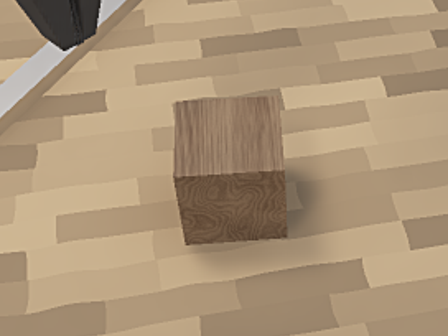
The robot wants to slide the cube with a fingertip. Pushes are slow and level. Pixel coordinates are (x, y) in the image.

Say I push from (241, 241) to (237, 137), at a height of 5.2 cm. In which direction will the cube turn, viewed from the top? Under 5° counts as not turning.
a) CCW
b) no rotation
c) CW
a
